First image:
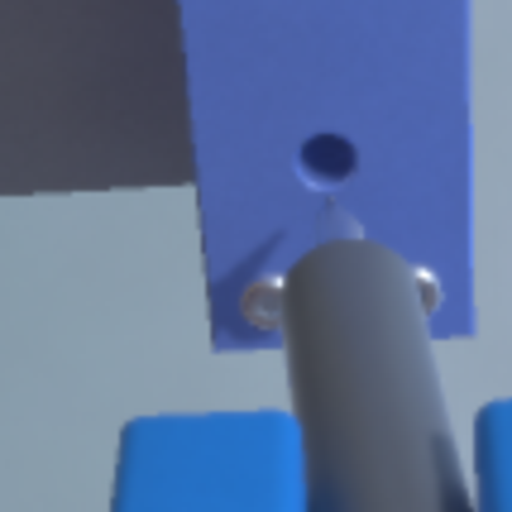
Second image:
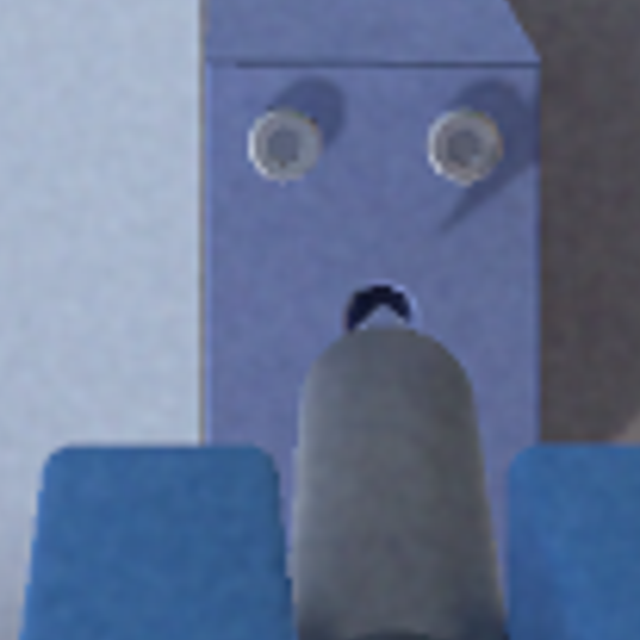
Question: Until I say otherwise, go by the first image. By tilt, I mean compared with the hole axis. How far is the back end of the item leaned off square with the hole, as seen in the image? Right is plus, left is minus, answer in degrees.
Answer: 3°

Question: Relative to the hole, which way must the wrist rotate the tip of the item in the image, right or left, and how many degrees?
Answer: Right, 3 degrees

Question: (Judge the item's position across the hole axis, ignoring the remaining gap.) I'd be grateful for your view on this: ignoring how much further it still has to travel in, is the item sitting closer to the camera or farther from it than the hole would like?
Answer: farther

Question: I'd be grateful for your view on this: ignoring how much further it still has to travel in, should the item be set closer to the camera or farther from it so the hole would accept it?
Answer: closer
